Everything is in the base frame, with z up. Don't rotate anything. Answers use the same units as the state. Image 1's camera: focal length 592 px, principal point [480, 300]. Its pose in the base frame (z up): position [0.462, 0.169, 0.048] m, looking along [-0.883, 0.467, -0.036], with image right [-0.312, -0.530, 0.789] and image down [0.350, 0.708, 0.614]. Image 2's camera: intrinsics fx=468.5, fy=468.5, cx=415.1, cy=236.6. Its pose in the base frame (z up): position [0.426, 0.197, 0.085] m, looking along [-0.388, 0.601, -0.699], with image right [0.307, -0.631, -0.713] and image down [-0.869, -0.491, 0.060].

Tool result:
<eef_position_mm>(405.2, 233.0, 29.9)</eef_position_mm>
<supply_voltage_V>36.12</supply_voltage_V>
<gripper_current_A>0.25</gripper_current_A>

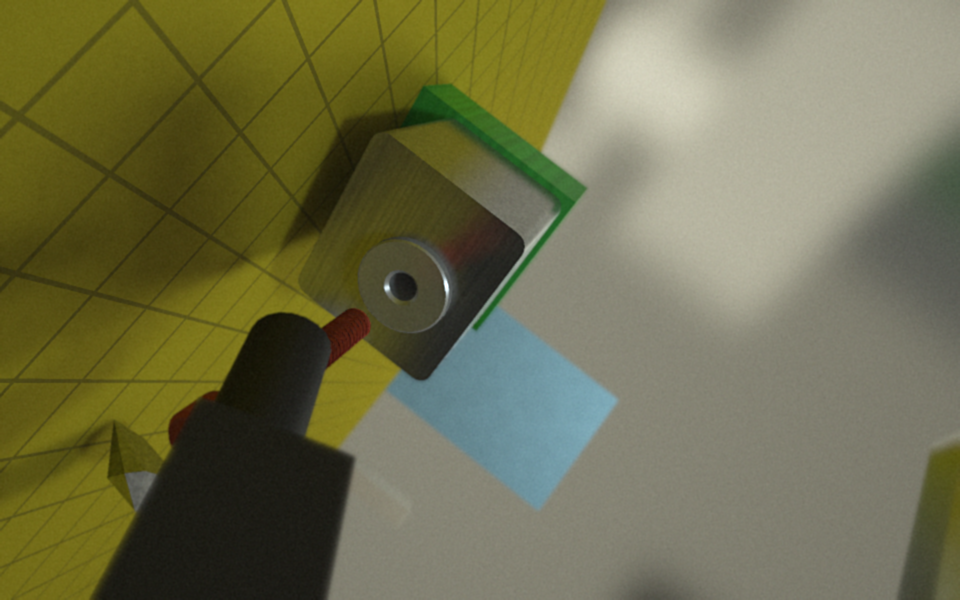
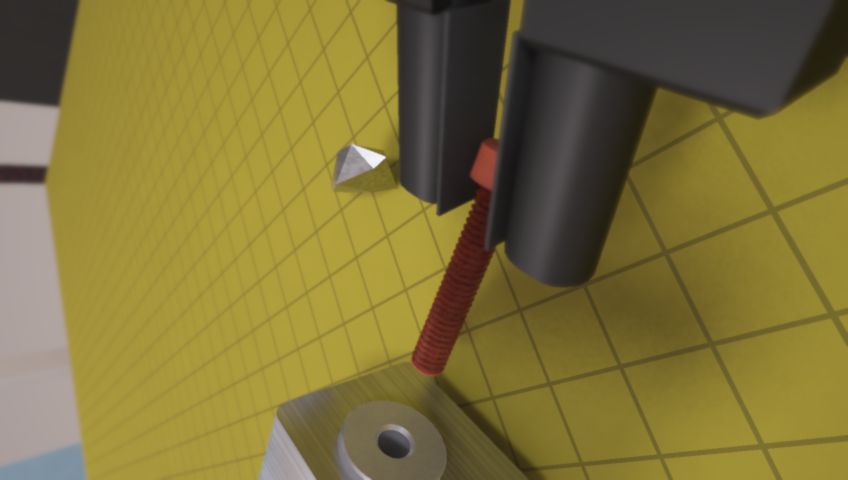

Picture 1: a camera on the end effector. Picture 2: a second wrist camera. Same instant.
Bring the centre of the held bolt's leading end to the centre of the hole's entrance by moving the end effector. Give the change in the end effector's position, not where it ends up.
(-18.5, 0.0, 0.0)
